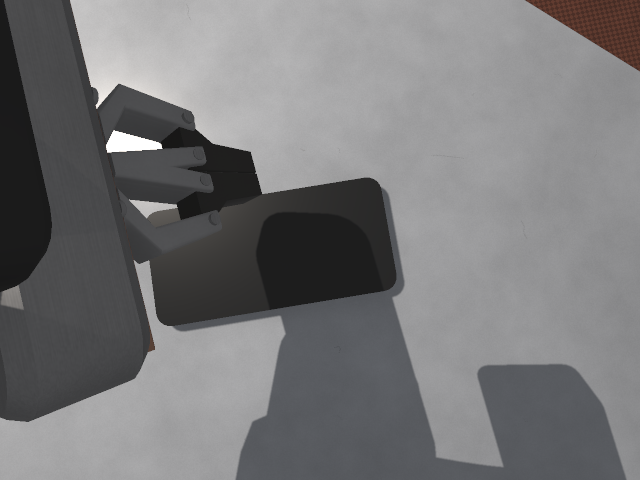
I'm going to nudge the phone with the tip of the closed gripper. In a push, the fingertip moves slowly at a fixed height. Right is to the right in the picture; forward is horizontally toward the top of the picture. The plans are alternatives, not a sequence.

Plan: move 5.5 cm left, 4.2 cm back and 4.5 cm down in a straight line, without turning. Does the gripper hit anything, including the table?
No.

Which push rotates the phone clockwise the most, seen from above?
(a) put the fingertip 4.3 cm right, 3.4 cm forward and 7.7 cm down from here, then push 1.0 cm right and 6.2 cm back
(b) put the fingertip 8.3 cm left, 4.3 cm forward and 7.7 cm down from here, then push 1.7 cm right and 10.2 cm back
(a)

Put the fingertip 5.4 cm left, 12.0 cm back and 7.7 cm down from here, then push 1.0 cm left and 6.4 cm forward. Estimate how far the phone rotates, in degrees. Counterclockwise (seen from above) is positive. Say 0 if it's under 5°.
-15

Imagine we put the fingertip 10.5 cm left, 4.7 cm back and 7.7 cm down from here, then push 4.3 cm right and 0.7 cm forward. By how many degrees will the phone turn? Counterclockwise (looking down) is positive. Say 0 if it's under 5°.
0

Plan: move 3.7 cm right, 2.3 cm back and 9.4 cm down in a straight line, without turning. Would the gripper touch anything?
Yes.

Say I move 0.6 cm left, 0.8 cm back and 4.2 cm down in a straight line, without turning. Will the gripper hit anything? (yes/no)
no

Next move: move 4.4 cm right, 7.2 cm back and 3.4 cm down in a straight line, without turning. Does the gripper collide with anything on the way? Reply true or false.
false

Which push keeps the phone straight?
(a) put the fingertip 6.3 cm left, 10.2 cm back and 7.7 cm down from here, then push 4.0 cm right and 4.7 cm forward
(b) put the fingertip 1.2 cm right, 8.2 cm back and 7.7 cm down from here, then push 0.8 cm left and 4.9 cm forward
(b)

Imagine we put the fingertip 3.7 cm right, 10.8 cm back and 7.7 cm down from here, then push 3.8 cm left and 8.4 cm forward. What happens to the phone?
It slides along with almost no turn.
